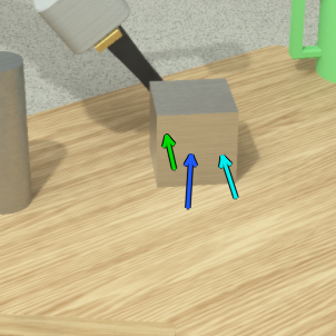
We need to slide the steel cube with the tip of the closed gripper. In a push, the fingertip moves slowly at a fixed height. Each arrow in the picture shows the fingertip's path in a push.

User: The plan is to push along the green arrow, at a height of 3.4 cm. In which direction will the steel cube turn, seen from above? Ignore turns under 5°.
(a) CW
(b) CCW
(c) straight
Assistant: a

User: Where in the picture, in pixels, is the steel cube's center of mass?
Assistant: (192, 131)

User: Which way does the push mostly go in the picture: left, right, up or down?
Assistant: up

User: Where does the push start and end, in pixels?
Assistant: From (174, 168) to (166, 136)
